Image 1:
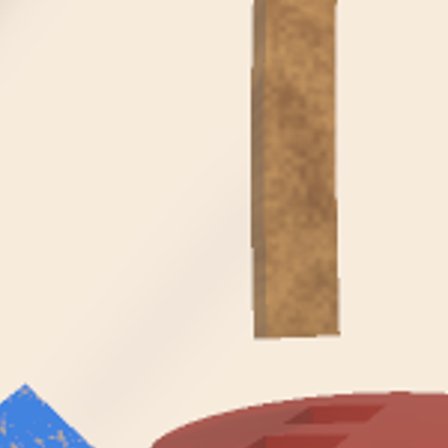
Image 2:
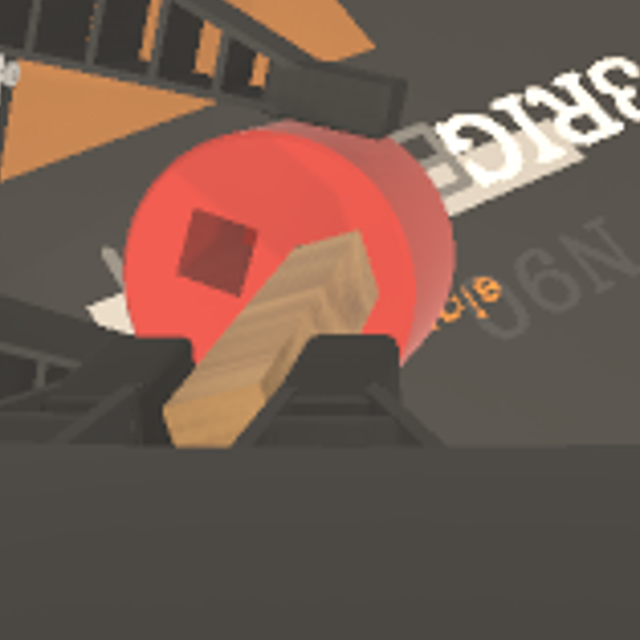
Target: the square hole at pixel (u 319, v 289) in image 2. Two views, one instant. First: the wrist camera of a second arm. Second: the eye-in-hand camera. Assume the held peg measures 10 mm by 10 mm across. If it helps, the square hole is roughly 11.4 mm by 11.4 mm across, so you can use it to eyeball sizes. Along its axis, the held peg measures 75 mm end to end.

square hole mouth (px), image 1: [336, 413]
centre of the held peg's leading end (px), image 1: [295, 337]
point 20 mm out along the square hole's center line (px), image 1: [325, 264]
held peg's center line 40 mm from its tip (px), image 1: [292, 54]
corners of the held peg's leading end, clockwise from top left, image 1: [254, 339], [321, 336], [339, 335], [267, 338]
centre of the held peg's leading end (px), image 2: [336, 270]
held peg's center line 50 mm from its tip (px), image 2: [274, 368]
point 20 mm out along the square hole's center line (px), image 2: [280, 316]
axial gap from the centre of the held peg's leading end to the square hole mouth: 10.0 mm
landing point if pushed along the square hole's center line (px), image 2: [354, 259]
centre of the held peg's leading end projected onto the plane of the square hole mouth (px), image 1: [301, 408]

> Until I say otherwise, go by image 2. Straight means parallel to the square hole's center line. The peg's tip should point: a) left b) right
b

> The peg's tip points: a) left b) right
a

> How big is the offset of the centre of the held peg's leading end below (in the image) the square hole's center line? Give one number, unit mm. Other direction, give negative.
-4.9

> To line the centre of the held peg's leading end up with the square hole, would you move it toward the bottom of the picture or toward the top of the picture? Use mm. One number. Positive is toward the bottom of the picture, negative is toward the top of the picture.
4.9

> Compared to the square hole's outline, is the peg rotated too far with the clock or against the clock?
against

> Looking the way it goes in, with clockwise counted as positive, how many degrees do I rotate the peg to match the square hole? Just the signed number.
+33.5

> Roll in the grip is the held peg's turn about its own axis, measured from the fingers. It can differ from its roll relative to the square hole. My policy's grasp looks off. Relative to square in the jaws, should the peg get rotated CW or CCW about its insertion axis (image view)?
CW

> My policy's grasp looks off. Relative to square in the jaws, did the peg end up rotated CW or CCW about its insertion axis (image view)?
CCW

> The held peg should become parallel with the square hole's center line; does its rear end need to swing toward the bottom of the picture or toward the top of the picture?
up

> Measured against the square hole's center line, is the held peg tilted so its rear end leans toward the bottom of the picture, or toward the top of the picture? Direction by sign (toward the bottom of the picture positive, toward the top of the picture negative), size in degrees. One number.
2.3

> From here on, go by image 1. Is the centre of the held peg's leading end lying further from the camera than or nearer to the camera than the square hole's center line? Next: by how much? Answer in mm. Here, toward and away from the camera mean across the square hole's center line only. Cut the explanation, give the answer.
further, 5.8 mm
